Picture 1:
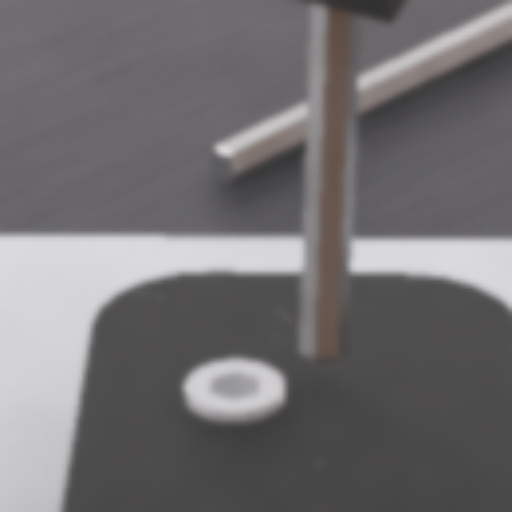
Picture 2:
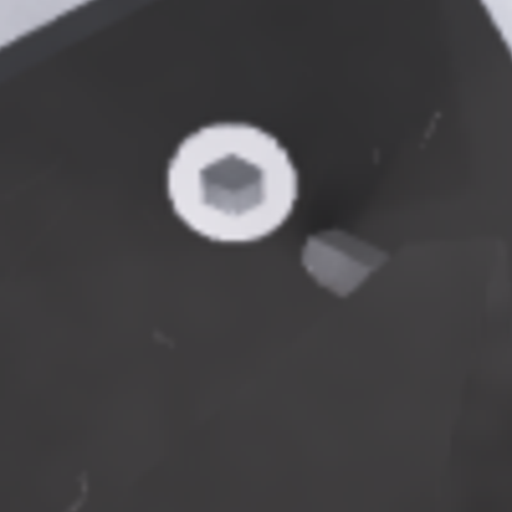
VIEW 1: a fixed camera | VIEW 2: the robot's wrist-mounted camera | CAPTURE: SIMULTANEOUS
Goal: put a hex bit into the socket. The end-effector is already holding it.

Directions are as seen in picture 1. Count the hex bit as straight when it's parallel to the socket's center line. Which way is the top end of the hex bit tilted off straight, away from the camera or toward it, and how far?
Away from the camera, 20 degrees

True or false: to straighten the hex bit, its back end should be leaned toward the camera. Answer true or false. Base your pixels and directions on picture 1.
true

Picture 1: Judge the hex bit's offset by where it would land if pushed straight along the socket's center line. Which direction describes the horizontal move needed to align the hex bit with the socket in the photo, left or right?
Left

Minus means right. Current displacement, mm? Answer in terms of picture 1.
-8.0 mm

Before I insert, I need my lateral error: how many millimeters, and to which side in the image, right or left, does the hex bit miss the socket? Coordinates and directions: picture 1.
8.0 mm, right

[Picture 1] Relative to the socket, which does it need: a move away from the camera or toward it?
toward

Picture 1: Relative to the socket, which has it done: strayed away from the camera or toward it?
away

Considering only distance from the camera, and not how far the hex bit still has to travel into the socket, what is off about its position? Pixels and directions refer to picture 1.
It is too far from the camera

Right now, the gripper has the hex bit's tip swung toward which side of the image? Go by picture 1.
Left

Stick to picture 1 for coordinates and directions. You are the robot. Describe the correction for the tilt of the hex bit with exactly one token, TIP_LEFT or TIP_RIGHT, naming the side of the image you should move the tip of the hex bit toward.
TIP_RIGHT

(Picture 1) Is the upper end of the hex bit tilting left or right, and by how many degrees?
Right, 2 degrees
